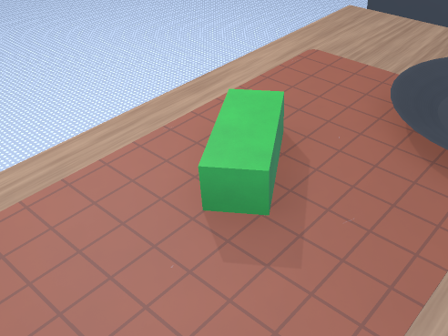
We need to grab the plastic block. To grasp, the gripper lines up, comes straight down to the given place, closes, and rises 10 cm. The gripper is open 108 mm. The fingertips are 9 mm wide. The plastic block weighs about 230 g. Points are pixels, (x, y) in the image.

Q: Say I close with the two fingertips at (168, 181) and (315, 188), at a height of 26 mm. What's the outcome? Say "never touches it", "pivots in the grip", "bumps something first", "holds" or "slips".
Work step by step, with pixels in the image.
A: Way in: clear.
The fingers overlap it by 16 mm from their tips.
Width at the pads: 50 mm
Once gripped, the pads press on it head-on.
Weight: about 230 g
Center of mass: (247, 145), 59 mm horizontally from the middle of where it's gripped
The pads can hold that.
Answer: holds
